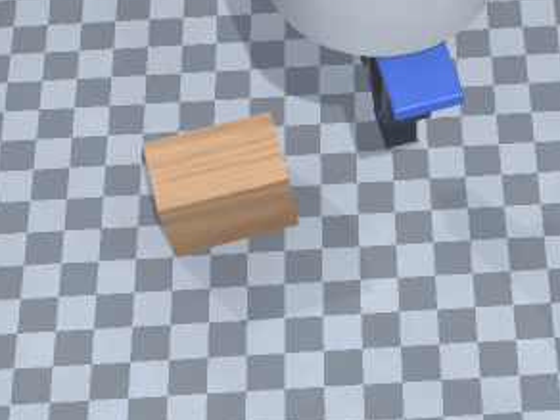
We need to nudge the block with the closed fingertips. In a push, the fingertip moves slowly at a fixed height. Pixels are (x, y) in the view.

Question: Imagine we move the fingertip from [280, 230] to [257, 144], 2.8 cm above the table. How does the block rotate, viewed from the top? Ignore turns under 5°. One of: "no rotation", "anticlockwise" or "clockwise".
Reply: anticlockwise
